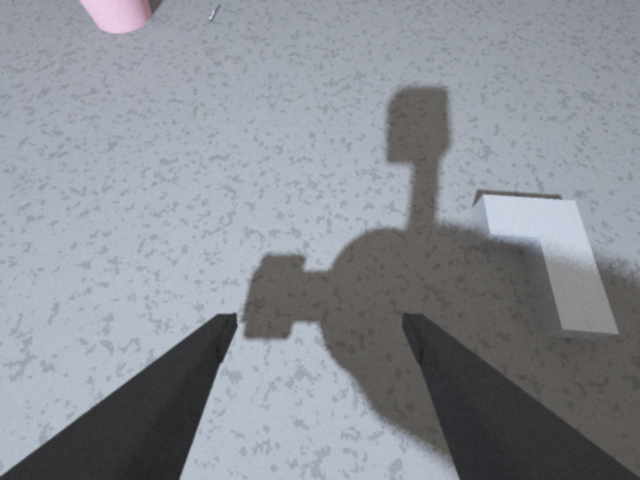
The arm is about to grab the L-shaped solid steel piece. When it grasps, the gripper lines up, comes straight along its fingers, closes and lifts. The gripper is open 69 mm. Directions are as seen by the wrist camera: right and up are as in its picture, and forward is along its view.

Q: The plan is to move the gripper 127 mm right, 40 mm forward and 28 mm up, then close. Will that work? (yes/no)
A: yes

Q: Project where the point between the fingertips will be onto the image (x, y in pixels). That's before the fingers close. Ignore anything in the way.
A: [551, 249]

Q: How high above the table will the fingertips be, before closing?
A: 9 mm
